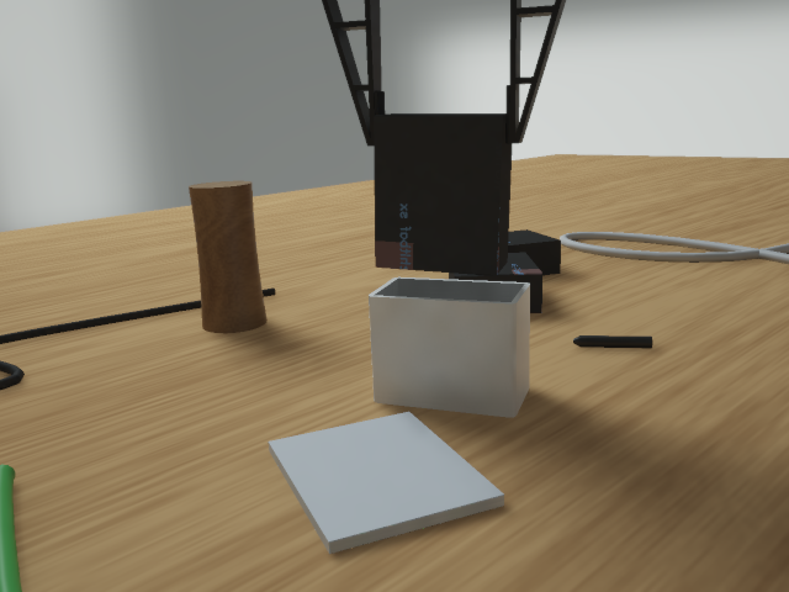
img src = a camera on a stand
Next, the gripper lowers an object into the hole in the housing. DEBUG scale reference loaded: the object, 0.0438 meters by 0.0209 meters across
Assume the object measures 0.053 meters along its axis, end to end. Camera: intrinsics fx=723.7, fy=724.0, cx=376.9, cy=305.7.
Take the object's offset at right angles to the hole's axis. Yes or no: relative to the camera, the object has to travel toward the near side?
Yes
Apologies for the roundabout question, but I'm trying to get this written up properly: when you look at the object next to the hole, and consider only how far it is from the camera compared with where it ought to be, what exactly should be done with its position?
Move it closer to the camera
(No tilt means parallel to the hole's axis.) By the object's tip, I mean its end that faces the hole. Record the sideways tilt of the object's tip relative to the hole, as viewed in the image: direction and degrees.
Left, 2°
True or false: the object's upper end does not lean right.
false
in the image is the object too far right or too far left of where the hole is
too far left
